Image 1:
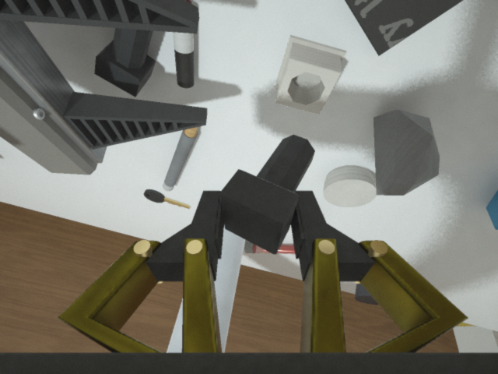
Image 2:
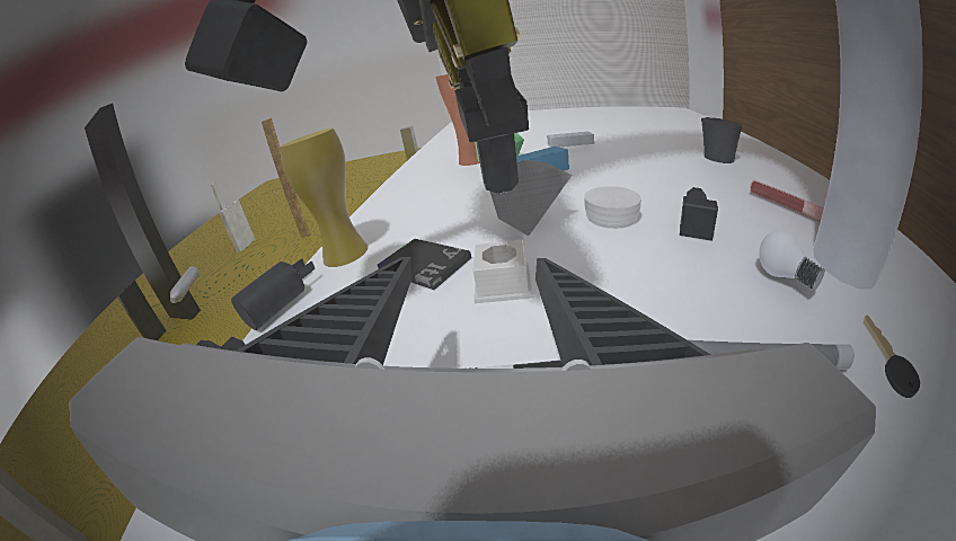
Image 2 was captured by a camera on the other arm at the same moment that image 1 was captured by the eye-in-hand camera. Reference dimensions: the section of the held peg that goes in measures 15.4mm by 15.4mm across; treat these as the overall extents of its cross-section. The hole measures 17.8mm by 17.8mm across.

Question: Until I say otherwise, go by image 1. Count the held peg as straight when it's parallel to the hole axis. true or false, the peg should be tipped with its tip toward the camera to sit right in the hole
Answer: true
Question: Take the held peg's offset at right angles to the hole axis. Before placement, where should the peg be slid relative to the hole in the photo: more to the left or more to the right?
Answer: It should be slid more to the right.
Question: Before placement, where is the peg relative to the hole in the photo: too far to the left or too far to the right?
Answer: It's too far to the left.
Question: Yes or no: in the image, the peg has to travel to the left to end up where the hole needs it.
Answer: No
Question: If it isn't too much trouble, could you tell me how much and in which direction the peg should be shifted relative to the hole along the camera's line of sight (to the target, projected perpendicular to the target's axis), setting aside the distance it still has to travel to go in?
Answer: 5.3 mm toward the camera
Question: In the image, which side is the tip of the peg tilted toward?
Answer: Right
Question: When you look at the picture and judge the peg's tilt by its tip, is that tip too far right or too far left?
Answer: The tip is too far right.
